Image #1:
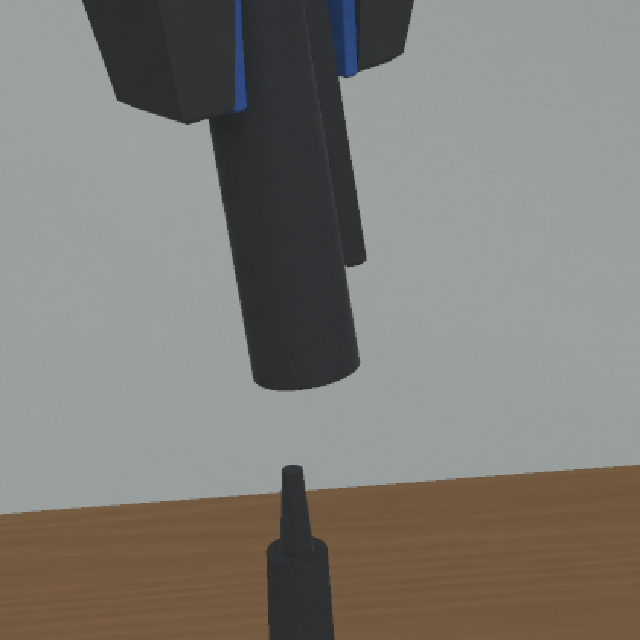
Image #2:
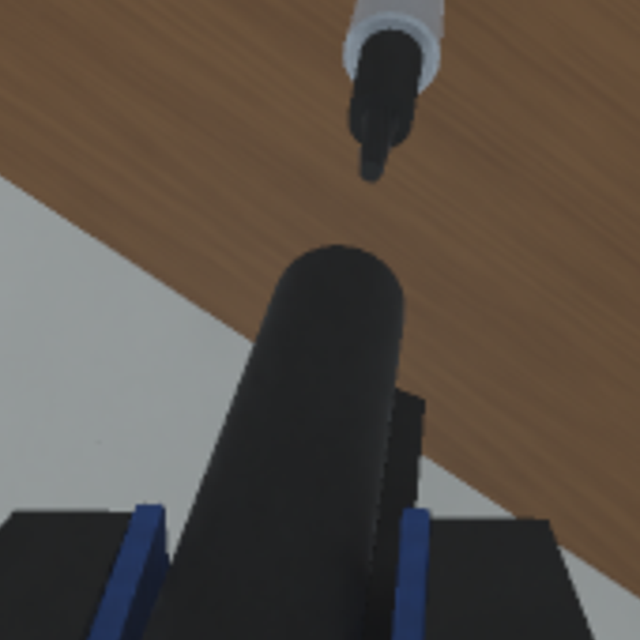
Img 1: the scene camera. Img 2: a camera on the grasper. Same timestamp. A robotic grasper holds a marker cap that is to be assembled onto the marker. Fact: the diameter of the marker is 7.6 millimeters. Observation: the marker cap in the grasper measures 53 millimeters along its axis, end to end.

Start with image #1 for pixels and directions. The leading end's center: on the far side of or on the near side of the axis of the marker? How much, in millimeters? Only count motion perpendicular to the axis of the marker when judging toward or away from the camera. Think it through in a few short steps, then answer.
Image #1: leading end at (307, 373), marker at (292, 469)
Image #2: leading end at (339, 306), marker at (370, 171)
Let g be the gap along the axis, d the offset away from image #1's camera, and s the offset to the right in image #1
s ≈ 2.1 mm
In image #1 it looks 10.1 mm out along the axis: 0.89 g + 0.45 d = 10.1
In image #2 it looks 11.5 mm out along the axis: 0.52 g - 0.73 d + 0.45 s = 11.5
Solving: g = 13.7 mm, d = -4.7 mm
=> near side, 4.7 mm
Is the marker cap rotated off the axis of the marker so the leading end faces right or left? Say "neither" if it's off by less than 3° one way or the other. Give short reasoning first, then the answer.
Leading end at (307, 373)
30 mm back along its center line: (261, 98)
If it were straight, that would be at (293, 103)
The difference has a component of 31.4 px left
At about 9.86 px/mm, that's 31.4 / 9.86 = 3.2 mm
Its rear end leans asin(3.2 / 30) = 6° that way, so its leading end points right
=> right
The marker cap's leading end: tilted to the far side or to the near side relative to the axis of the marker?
near side
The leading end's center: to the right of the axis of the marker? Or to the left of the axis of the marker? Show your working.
Leading end at (307, 373), marker at (292, 469)
Gap along the axis ≈ 13.7 mm
Pushed straight on, it lands at (312, 487)
Its miss has a component of 19.6 px right
Scale that way ≈ 9.14 px/mm
Offset = 19.6 / 9.14 = 2.1 mm
=> right
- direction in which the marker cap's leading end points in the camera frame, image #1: [0.13, 0.94, 0.32]
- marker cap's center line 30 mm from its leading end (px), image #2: (274, 561)
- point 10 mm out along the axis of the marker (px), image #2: (360, 232)
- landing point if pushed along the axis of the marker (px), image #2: (356, 216)
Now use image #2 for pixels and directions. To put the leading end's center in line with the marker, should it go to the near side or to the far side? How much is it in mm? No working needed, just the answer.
near side, 5.1 mm
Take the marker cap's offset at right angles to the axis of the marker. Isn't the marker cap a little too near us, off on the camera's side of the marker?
No
